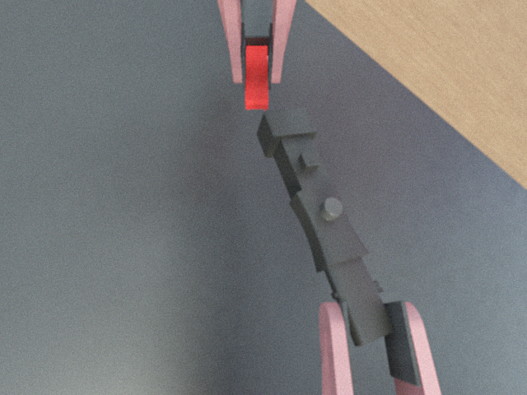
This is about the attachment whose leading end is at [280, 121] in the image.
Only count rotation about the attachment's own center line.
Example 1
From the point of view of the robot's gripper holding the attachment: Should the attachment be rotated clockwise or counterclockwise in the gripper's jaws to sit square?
Counterclockwise
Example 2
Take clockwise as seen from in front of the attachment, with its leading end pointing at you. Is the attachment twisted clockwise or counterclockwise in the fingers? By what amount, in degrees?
14° counterclockwise
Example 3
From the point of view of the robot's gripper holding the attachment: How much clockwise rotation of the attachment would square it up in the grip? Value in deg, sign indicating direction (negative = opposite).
-14
